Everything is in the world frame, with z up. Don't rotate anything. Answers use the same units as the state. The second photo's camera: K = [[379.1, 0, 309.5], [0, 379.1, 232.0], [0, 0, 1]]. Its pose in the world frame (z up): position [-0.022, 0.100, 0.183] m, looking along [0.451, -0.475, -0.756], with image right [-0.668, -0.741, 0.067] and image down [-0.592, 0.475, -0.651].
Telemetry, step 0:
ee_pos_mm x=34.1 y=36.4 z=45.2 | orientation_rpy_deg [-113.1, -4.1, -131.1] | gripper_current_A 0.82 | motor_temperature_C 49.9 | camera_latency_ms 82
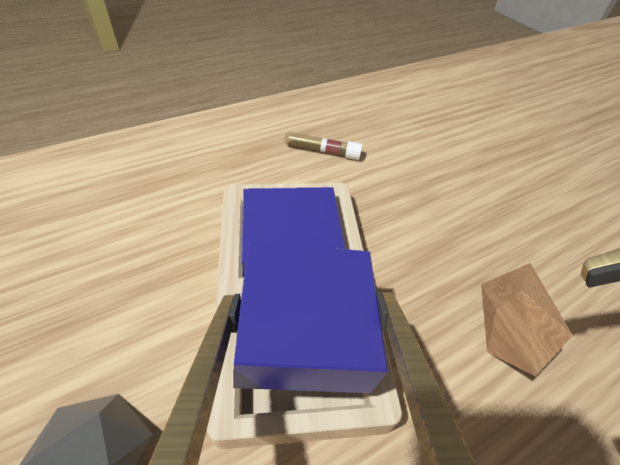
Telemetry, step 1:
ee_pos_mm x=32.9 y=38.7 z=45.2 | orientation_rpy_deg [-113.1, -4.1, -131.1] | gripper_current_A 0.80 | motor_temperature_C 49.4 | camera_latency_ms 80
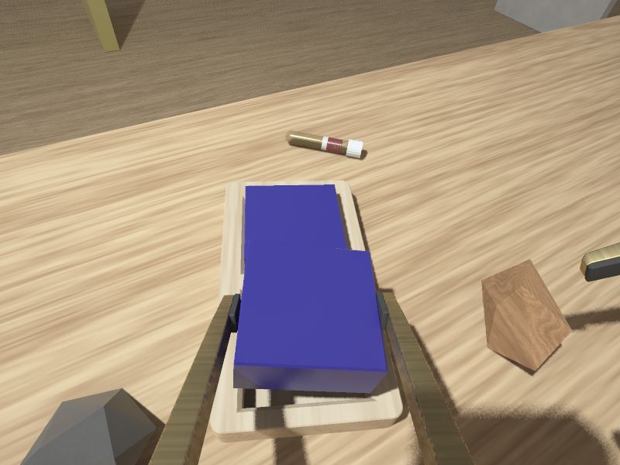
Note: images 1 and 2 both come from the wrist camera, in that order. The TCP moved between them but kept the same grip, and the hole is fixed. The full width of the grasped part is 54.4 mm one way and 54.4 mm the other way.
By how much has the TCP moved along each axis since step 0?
x=-1.2 y=2.3 z=0.0
